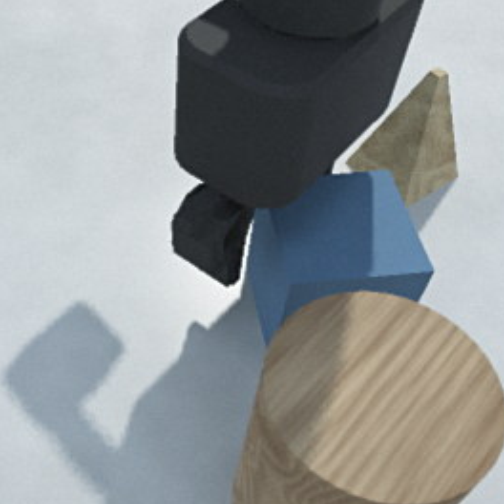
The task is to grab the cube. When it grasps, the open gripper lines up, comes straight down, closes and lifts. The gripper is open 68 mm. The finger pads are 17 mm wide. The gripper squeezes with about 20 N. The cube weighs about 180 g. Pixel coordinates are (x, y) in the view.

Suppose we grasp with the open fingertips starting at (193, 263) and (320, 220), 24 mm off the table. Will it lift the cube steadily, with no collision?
No.
